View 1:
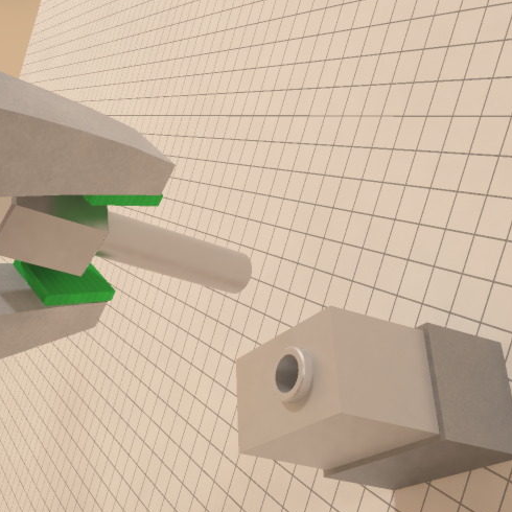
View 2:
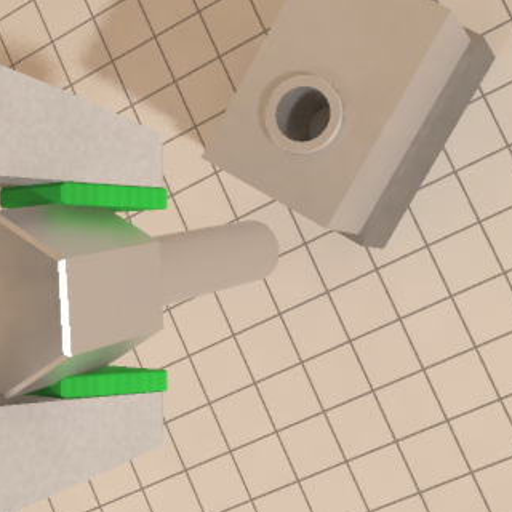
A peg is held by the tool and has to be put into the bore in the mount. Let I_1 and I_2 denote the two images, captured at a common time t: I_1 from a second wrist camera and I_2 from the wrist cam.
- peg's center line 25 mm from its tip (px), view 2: (164, 269)
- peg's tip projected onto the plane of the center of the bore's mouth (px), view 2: (296, 253)
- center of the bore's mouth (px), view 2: (302, 114)
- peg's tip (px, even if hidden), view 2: (254, 249)
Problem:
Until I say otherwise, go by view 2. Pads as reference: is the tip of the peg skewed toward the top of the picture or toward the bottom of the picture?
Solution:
up
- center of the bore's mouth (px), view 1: (286, 373)
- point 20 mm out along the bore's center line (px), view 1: (210, 355)
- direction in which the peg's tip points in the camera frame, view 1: [0.82, 0.25, 0.52]
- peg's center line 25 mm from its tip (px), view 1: (144, 245)
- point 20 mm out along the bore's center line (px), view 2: (269, 97)
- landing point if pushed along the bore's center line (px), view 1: (338, 300)
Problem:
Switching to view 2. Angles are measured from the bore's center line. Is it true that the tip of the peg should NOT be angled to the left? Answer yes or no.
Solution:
no
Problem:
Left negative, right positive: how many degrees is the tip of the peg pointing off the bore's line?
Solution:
10.9°
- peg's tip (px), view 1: (240, 274)
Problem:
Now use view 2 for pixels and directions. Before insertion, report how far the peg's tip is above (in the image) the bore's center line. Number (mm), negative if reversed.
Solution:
-22
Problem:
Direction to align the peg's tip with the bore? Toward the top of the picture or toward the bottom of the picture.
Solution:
up
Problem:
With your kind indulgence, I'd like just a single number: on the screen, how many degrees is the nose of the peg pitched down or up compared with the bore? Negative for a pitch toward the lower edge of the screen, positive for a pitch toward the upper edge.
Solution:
+6.8°
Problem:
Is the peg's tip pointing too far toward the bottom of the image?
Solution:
No
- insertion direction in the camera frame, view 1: [0.91, 0.25, 0.32]
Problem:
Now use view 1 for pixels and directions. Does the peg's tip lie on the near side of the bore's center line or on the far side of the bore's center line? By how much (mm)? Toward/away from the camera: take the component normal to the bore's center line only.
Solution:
near side, 12 mm
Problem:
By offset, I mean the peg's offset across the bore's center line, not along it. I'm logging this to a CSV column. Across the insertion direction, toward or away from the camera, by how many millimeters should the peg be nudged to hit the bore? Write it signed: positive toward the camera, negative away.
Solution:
-12
